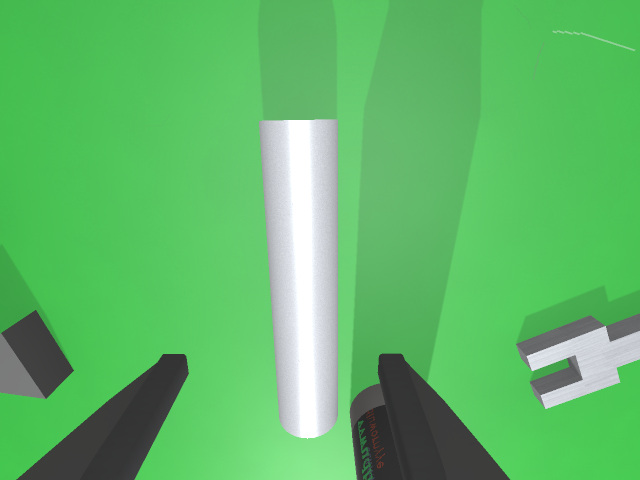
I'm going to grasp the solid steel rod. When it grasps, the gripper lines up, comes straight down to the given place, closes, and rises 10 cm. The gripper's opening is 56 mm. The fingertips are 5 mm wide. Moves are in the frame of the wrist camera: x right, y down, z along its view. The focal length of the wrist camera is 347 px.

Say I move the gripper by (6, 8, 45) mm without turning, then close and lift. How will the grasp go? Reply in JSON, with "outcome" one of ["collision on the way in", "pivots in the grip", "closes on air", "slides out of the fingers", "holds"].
{"outcome": "slides out of the fingers"}

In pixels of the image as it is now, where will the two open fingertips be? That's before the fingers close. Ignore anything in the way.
(242, 345) and (374, 345)

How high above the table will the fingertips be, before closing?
26 mm
